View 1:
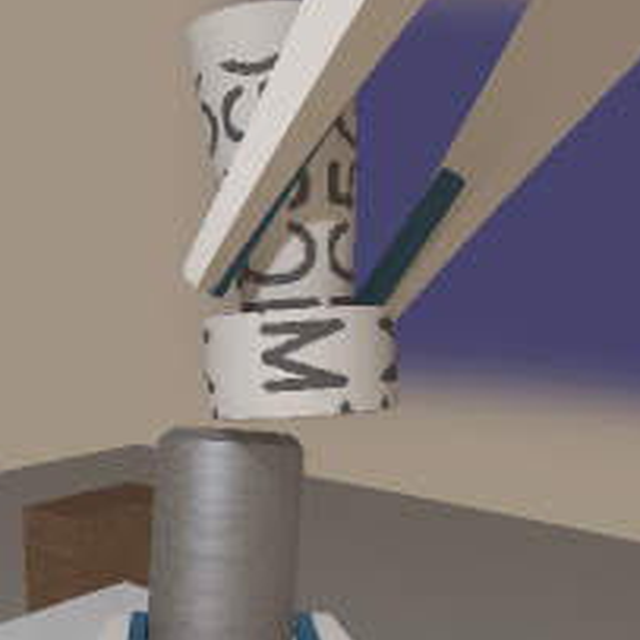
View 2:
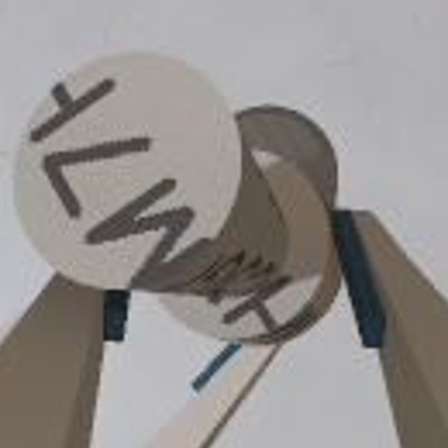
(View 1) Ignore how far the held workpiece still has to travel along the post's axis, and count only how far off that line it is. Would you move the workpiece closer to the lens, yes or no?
No

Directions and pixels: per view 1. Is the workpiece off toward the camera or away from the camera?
toward the camera

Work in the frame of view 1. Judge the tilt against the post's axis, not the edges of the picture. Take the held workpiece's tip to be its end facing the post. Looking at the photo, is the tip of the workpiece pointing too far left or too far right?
It's pointing too far right.

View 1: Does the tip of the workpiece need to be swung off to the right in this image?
No.

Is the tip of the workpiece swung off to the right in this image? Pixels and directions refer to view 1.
Yes.

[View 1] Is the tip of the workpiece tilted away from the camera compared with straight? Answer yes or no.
yes

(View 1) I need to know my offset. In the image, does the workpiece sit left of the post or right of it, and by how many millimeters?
Right of it, 11.0 mm

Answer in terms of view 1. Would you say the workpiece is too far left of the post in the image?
No

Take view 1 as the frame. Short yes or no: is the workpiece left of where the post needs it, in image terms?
No
